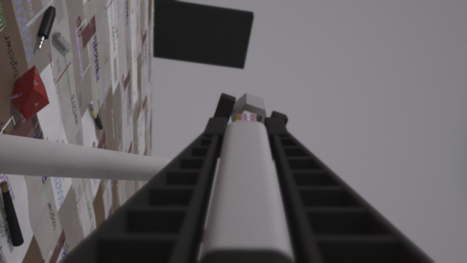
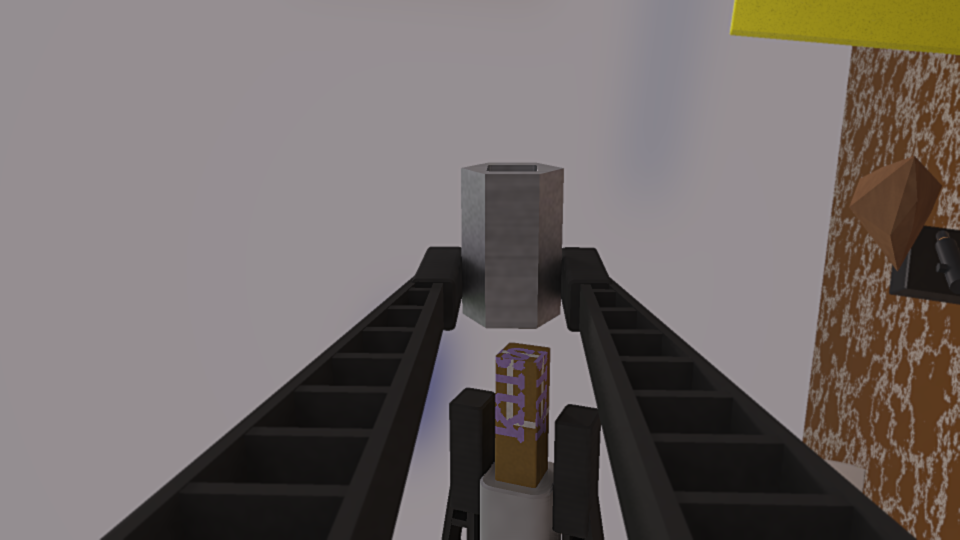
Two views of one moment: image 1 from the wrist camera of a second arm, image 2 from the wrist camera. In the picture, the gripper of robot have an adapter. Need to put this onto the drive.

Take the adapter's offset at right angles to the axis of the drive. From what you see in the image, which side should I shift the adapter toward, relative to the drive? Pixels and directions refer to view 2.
The right
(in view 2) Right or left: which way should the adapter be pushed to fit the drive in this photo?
It should be pushed to the right.
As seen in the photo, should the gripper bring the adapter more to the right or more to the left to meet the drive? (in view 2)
It should bring it more to the right.
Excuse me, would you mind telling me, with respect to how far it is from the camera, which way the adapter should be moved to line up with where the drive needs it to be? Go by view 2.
Farther from the camera
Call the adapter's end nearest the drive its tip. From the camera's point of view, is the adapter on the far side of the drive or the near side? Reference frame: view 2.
The near side
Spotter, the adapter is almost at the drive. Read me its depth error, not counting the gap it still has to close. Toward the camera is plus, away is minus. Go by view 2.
+1 mm
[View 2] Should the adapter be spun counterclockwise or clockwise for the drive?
Clockwise
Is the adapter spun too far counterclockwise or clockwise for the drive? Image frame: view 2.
Counterclockwise
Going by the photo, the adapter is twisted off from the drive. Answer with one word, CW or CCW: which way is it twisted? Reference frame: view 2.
CCW
